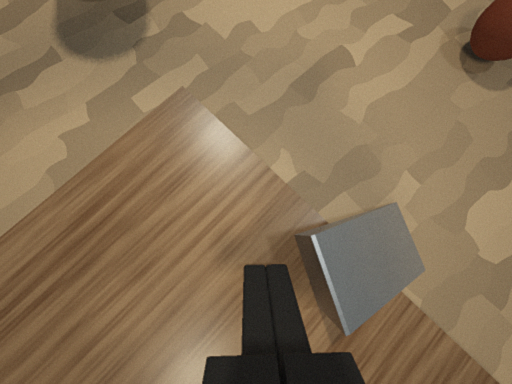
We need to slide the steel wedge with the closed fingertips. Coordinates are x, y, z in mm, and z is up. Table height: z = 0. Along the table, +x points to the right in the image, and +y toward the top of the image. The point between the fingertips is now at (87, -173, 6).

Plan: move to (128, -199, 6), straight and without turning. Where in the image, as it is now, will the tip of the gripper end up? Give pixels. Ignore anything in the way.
(334, 319)

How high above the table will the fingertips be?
6 mm

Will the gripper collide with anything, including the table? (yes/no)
yes
